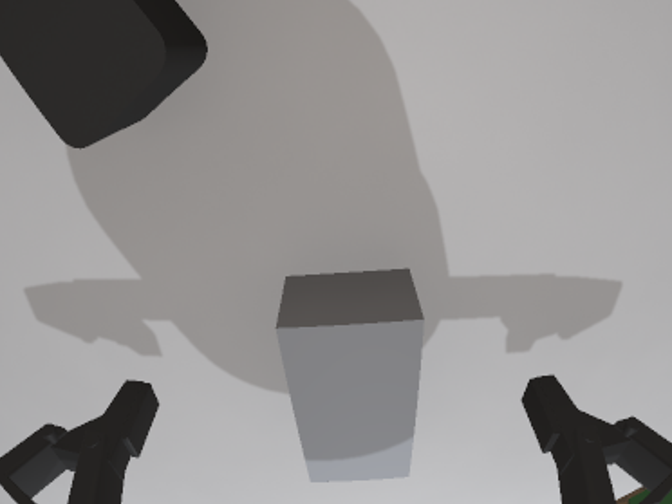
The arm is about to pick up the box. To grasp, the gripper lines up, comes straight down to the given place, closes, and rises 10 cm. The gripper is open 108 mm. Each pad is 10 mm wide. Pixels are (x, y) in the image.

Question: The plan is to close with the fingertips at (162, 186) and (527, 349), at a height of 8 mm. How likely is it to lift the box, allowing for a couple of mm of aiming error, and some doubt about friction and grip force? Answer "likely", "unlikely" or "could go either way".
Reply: unlikely
